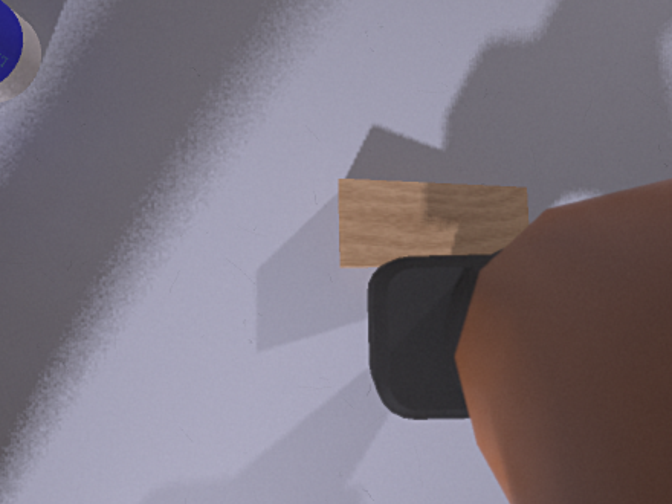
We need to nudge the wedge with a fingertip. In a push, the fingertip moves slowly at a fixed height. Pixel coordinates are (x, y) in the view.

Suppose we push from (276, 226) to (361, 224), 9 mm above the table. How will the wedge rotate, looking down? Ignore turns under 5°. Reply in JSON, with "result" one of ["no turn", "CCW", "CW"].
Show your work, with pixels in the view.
In the view, it goes mostly right.
The center of mass is at (410, 226).
The push's line passes through the center of mass.
Pushing right, through the center of mass, slides it with almost no turn.
Answer: {"result": "no turn"}
